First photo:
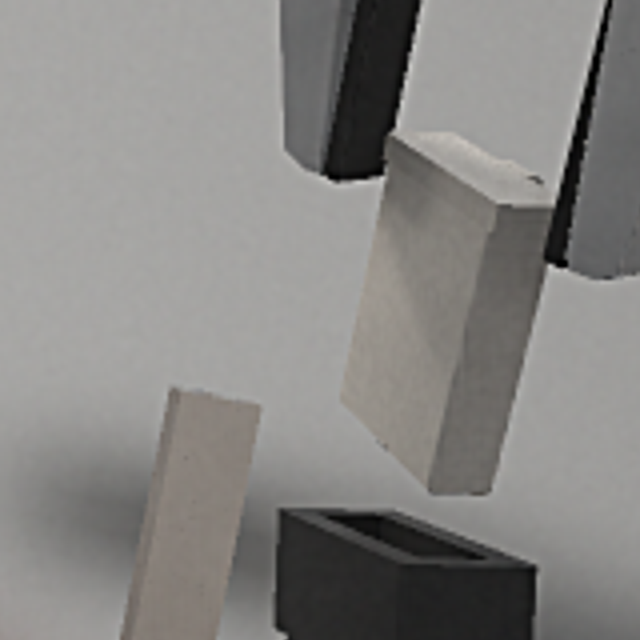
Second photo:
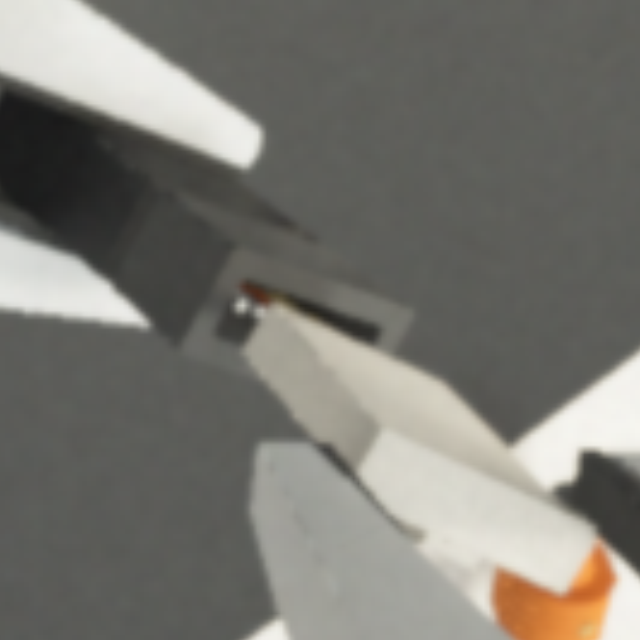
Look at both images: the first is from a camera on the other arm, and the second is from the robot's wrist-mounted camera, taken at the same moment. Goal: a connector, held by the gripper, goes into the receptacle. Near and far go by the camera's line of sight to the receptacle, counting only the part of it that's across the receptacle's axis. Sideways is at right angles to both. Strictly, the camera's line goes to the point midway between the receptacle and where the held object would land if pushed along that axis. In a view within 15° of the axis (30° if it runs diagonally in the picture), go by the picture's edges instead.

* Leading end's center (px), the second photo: (341, 367)
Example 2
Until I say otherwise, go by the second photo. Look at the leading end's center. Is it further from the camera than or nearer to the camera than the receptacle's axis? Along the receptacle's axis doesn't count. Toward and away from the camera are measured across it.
Nearer
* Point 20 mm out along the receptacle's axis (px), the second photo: (482, 480)
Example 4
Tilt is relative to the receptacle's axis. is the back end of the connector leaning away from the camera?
no
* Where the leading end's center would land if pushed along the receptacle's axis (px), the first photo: (405, 540)
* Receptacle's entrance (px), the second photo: (299, 331)
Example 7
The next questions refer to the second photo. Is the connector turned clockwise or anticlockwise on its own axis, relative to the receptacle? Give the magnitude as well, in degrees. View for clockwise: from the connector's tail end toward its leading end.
Clockwise, 1 deg
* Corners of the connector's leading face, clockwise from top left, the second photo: (269, 300), (442, 382), (412, 432), (240, 351)
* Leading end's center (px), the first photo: (410, 446)
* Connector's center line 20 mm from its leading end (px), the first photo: (470, 186)
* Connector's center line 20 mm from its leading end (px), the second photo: (464, 500)
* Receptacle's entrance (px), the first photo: (398, 535)
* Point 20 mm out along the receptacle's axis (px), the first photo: (409, 265)
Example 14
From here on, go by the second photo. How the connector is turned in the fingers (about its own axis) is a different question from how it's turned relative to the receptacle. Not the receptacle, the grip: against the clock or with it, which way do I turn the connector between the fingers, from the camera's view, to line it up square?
against
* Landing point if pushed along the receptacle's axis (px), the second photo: (283, 319)
